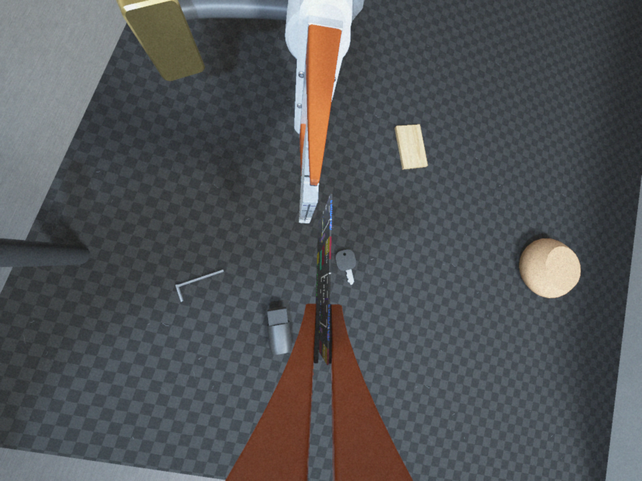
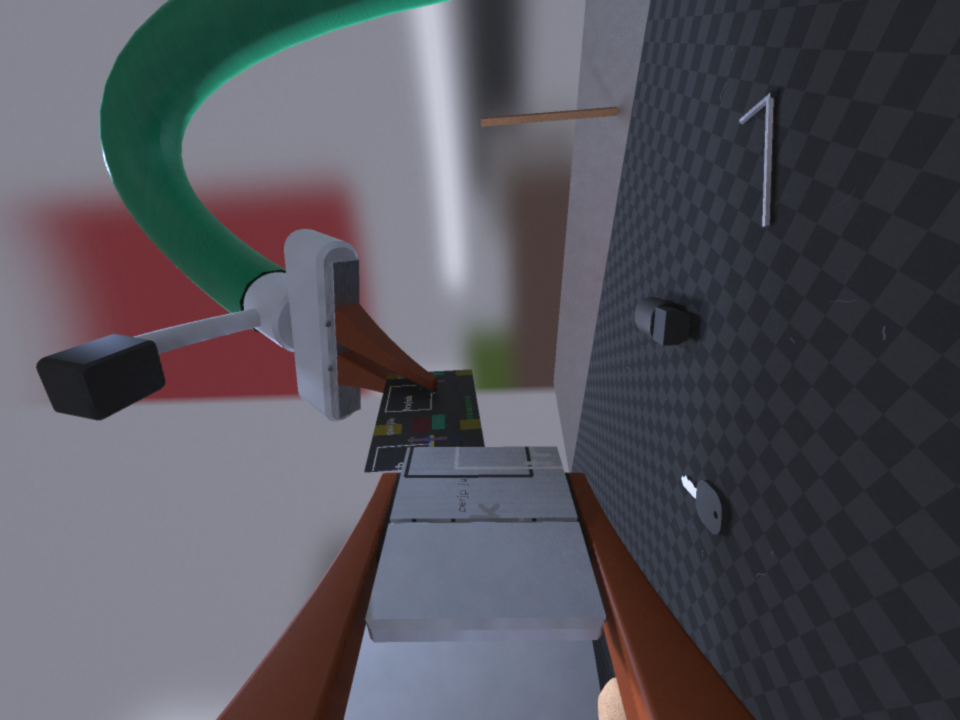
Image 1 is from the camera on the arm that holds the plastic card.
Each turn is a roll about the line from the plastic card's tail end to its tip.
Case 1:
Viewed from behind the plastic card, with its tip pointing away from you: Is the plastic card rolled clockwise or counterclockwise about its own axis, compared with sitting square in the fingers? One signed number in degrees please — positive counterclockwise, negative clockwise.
-8.0
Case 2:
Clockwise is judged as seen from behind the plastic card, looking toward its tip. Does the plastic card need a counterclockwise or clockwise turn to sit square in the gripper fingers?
counterclockwise
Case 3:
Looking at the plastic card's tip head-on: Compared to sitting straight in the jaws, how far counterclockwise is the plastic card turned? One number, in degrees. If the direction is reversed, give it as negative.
+8.0
